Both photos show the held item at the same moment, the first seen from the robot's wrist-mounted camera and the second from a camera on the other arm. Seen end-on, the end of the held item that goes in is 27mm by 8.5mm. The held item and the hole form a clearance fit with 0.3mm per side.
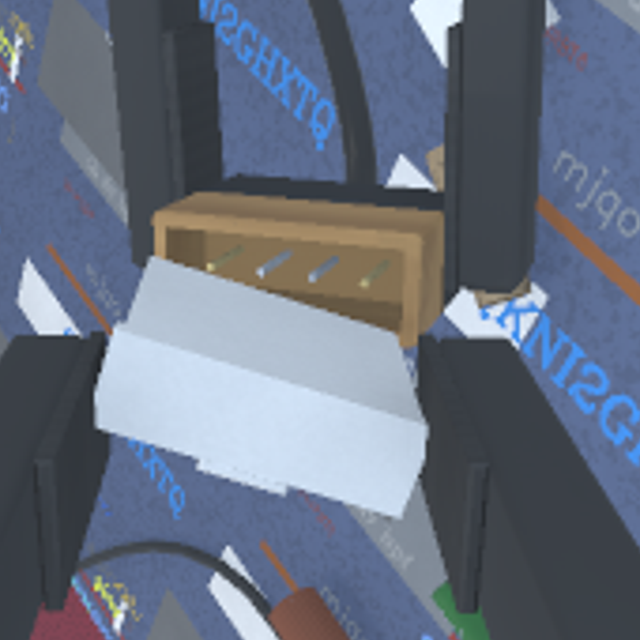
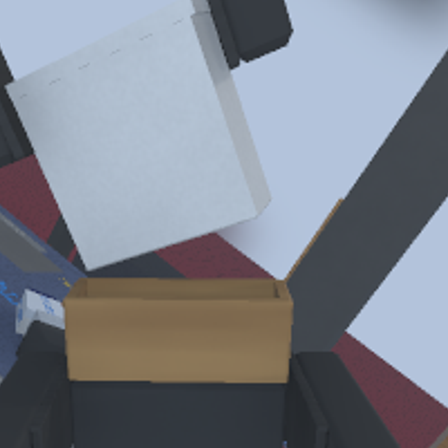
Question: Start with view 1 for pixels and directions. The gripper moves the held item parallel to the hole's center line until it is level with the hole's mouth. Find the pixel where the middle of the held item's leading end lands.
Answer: (283, 313)
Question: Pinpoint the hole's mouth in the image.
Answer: (280, 278)
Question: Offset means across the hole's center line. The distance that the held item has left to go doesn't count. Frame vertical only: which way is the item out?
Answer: Toward the bottom
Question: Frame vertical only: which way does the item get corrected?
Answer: Toward the top
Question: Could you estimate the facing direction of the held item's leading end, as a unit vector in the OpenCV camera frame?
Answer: [0.00, -0.37, 0.93]
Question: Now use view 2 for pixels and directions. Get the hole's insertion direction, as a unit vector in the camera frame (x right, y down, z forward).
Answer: [0.00, 0.91, 0.41]
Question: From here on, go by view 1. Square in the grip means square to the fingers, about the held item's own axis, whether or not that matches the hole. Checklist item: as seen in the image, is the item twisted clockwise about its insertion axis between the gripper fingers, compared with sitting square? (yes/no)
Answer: Yes
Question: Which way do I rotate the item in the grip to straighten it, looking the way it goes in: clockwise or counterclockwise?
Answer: counterclockwise
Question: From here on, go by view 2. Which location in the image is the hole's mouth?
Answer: (179, 288)
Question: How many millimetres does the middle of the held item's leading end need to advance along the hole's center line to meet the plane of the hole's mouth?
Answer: 6 mm
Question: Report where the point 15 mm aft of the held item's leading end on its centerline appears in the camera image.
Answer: (137, 132)
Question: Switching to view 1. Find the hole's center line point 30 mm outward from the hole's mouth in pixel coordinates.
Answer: (160, 366)
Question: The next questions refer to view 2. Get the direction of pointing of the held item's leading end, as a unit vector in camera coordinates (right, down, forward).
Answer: [0.36, 0.85, 0.38]
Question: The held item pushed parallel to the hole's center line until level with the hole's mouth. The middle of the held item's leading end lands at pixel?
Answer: (177, 281)
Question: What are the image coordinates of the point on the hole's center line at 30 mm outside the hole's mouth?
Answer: (178, 50)
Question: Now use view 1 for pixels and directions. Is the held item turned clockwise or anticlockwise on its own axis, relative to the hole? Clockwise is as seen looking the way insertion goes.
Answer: clockwise
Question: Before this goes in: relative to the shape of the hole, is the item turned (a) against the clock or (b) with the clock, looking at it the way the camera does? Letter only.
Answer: b
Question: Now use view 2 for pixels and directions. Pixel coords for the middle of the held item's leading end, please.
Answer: (177, 237)
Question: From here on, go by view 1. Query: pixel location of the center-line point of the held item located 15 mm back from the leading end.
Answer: (261, 379)
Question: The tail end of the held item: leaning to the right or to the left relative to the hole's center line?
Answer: right
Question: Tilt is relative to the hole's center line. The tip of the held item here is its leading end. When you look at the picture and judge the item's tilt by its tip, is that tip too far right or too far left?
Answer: The tip is too far left.
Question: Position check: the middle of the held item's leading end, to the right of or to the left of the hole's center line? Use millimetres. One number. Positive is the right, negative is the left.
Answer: 0
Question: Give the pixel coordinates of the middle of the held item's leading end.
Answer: (262, 330)
